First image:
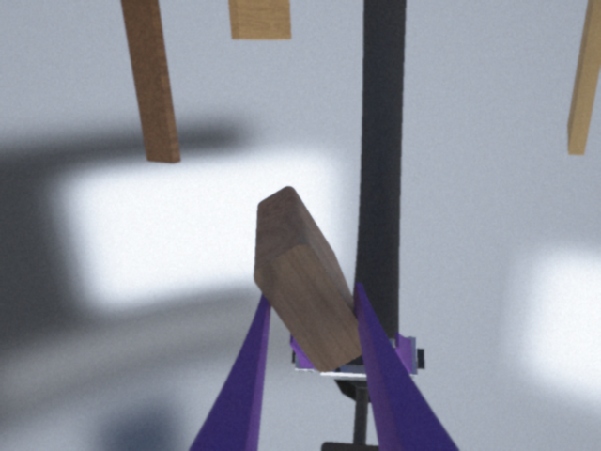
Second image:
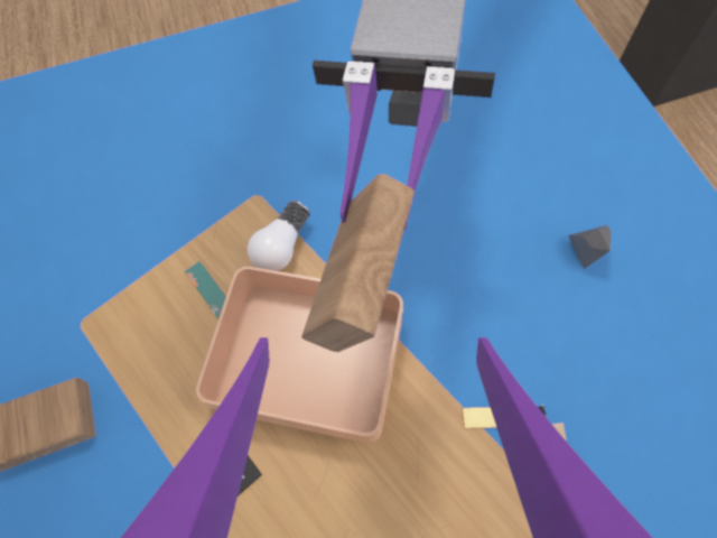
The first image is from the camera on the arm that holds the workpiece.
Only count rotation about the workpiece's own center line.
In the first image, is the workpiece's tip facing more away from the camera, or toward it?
away
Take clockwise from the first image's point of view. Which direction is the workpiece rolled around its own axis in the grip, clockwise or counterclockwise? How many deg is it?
counterclockwise, 30.7 degrees
